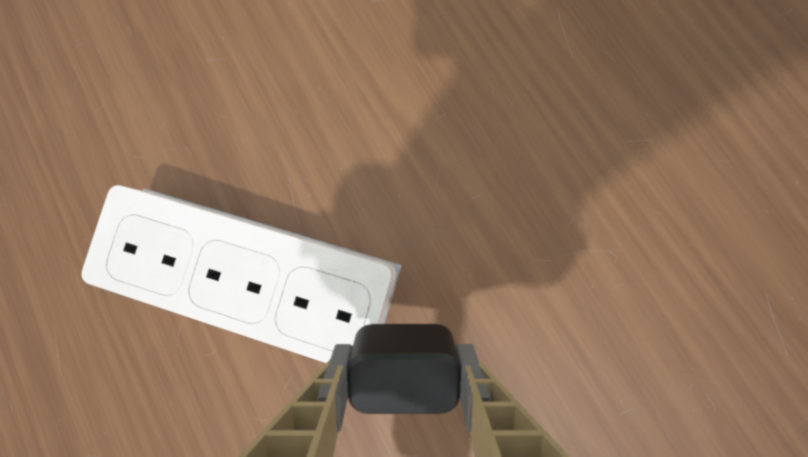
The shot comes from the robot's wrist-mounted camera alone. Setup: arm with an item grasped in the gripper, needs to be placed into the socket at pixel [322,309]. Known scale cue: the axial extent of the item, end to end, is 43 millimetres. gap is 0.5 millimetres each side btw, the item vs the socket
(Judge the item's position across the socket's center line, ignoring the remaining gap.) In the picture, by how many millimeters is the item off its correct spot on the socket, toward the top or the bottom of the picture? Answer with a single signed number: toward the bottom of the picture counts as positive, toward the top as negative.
+7 mm
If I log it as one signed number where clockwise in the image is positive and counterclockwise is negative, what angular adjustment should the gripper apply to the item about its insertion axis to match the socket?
15.6°
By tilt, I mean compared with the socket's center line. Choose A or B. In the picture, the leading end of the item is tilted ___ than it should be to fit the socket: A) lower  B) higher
B
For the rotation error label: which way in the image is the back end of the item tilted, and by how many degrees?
Right, 4.8°
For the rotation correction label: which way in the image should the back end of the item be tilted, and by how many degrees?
Left, 4.8°
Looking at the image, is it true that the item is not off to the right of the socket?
No
